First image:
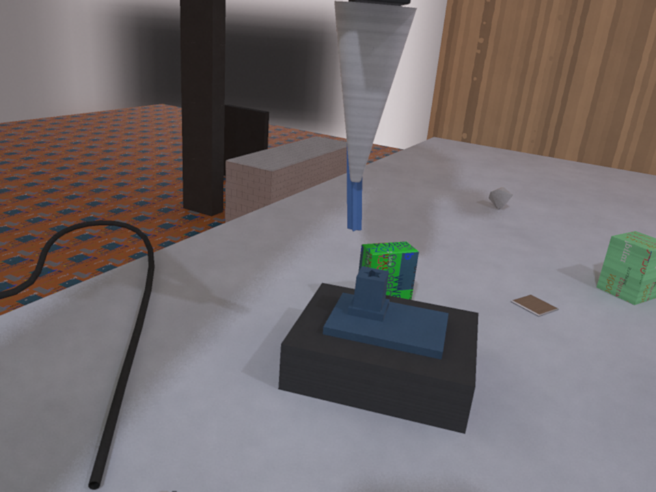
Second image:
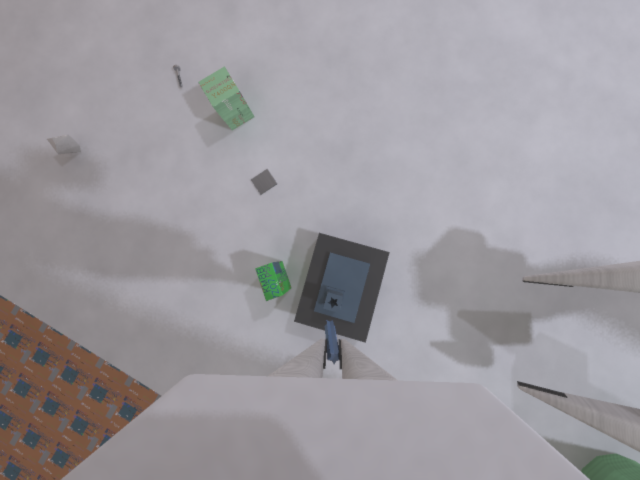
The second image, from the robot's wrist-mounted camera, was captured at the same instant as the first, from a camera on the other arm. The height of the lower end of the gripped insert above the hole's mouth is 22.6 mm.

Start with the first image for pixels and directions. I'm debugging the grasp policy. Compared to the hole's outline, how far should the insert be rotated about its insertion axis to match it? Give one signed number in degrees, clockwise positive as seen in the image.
15°
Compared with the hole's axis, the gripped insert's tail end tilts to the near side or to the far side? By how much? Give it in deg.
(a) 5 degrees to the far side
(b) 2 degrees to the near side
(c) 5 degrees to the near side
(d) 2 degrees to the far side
c
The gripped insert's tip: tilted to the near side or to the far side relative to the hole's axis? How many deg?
5 degrees to the far side
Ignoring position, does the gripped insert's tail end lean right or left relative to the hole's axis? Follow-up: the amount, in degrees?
5 degrees left
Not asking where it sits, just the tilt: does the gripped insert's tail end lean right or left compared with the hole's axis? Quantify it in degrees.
5 degrees left
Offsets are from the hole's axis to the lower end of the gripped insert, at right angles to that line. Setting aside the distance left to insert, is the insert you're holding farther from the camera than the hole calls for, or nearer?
Farther
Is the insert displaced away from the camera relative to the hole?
Yes
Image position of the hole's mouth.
[372, 273]
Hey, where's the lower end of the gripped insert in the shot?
[355, 228]
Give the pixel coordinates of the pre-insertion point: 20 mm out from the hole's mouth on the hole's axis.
[377, 237]
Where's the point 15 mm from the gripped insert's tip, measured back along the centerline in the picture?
[355, 200]
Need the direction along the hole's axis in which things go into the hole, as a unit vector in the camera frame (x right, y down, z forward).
[-0.08, 0.92, 0.37]
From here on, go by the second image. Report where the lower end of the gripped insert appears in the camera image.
[329, 324]
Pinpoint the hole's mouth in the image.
[333, 302]
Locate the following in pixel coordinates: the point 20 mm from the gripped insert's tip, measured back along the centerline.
[331, 336]
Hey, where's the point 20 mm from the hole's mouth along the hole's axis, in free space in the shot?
[333, 308]
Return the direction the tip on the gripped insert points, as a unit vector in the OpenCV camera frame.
[-0.05, -0.04, 1.00]
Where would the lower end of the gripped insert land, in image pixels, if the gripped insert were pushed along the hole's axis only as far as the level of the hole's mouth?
[330, 315]
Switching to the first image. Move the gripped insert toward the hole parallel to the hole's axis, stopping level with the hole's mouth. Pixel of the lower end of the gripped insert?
[350, 270]
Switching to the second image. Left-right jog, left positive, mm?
-2.6 mm
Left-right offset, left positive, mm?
2.6 mm
